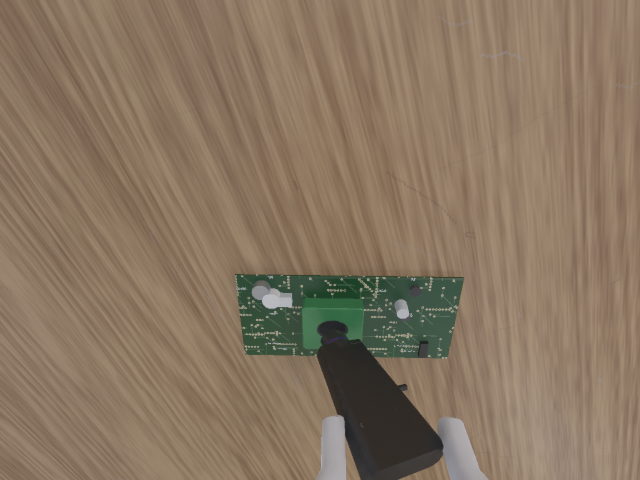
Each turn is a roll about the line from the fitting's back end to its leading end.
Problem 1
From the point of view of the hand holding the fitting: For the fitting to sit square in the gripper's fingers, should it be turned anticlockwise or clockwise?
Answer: Anticlockwise
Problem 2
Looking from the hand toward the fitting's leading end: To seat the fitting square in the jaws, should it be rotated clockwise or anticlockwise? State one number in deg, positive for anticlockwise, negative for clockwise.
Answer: 16.3
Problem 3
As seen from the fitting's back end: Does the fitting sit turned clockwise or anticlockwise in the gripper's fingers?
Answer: Clockwise
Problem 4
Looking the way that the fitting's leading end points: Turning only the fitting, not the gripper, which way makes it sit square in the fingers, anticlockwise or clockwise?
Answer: Anticlockwise
